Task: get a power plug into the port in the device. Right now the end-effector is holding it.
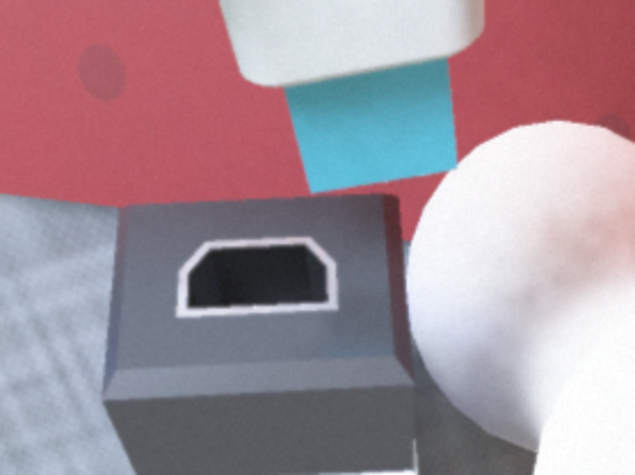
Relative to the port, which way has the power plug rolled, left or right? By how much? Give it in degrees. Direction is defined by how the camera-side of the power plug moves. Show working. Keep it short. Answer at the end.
Across its leading end, its midline runs from [311, 166] to [455, 142]
Matched to the port, that would run from [311, 167] to [454, 141]
So it's rolled about 1° left
Answer: 1 deg left
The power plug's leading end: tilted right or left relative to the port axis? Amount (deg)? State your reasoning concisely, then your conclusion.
Leading end at [382, 154]
10 mm back along its center line: [363, 46]
If it were straight, that would be at [379, 45]
The difference has a component of 15.7 px left
At about 11.47 px/mm, that's 15.7 / 11.47 = 1.4 mm
Its back end leans asin(1.4 / 10) = 8° that way, so its leading end points right
Answer: 8 deg right
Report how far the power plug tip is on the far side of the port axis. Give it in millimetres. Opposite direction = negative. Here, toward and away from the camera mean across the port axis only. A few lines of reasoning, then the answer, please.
Leading end at [382, 154], port at [257, 275]
Gap along the axis ≈ 10.3 mm
Pushed straight in, it lands at [384, 244]
Its miss has a component of 20.0 px to the far side
Scale that way ≈ 6.79 px/mm
Offset = 20.0 / 6.79 = 2.9 mm
Answer: 2.9
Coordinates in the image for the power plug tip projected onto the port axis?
[240, 187]
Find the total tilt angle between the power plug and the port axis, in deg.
8
